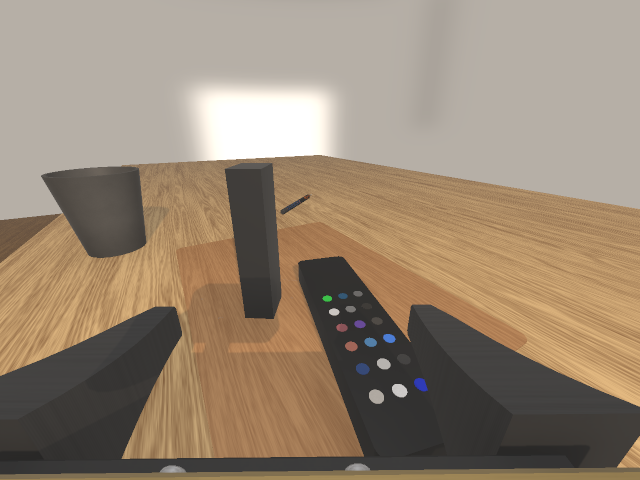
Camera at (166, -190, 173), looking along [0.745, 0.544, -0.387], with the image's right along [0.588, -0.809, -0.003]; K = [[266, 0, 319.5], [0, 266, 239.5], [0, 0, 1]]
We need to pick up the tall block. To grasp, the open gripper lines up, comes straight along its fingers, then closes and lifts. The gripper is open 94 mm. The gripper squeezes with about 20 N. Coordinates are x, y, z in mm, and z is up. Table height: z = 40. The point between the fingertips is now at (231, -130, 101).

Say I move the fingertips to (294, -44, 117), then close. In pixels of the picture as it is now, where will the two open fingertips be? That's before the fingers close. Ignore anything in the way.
(198, 211) and (325, 210)

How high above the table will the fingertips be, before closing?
77 mm

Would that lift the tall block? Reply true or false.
true
